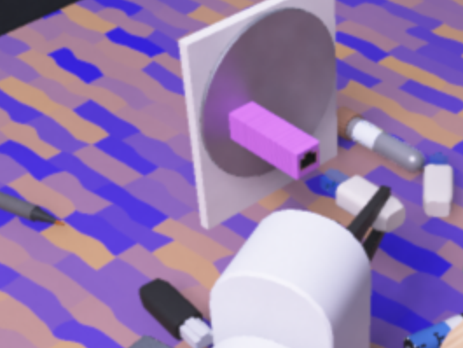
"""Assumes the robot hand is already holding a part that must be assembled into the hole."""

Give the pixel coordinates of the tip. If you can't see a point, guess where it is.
x=327, y=178
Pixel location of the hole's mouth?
x=308, y=160
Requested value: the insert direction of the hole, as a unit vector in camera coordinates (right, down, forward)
[-0.73, -0.49, 0.48]
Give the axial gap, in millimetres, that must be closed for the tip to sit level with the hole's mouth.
15 mm
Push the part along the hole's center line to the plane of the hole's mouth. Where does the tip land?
x=308, y=166
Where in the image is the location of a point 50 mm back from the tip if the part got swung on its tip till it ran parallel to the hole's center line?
x=395, y=219
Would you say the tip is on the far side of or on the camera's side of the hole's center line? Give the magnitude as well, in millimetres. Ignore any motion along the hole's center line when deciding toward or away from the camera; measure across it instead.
far side, 2 mm
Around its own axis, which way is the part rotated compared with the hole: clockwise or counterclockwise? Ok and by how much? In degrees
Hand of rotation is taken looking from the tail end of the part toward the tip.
Can't tell exactly from this view: somewhere between 6 deg clockwise and 26 deg counterclockwise. I'd look again from closer, or from another side.
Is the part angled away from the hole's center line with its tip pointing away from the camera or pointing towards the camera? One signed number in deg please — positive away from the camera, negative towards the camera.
0
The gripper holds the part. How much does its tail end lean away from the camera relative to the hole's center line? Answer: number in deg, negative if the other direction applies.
0
